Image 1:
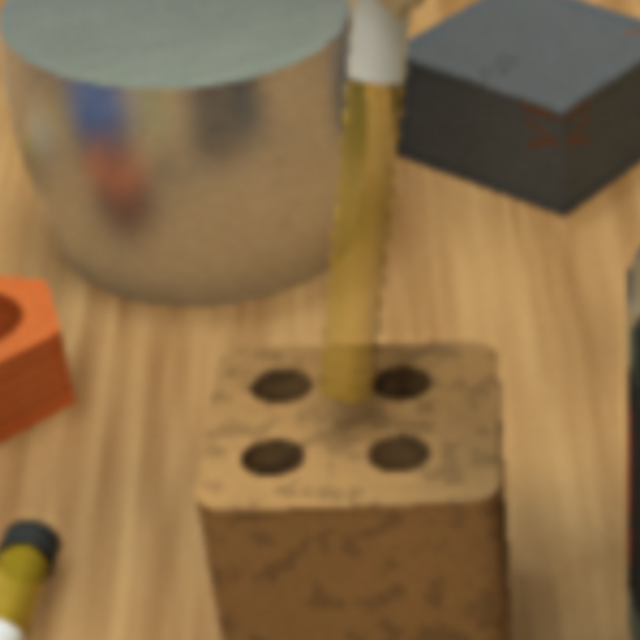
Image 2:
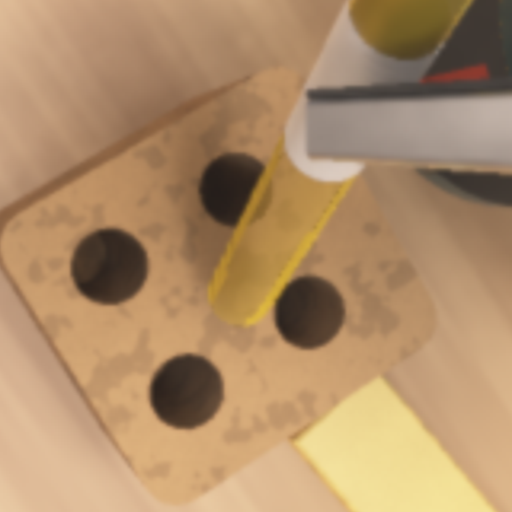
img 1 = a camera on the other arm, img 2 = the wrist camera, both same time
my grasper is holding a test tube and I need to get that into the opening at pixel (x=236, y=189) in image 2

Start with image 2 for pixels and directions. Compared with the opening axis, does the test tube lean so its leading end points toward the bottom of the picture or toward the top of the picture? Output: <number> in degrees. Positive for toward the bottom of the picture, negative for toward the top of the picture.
21

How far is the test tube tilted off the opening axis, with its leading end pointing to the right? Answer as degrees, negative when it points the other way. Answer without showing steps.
2

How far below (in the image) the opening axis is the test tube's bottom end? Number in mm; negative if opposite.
13.5

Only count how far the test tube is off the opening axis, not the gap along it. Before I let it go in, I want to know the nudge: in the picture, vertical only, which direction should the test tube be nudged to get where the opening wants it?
Up
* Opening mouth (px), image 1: [401, 383]
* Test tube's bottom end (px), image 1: [346, 396]
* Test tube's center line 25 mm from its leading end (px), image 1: [360, 238]
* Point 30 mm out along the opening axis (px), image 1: [387, 221]
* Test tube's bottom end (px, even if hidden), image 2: [238, 297]
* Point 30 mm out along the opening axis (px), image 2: [297, 188]
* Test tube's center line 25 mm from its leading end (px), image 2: [277, 229]
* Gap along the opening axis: 5.6 mm
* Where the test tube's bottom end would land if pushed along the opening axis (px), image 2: [229, 294]
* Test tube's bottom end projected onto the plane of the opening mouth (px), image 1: [349, 425]

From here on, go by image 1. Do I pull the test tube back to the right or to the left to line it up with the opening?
right

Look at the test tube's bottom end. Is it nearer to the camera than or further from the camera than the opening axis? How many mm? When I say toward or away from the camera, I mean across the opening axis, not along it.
10.3 mm nearer

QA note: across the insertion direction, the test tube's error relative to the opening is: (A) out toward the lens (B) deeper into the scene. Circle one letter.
A
